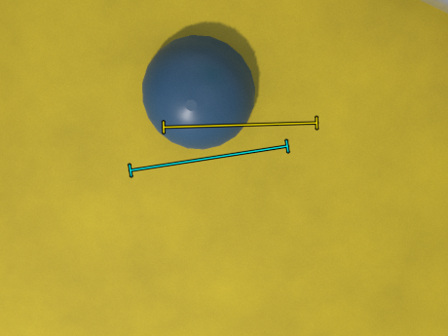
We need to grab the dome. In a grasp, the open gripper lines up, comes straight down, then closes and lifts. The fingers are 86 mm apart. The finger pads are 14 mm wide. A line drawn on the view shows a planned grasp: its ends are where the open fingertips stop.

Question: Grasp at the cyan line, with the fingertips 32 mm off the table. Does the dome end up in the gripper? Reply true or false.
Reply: false
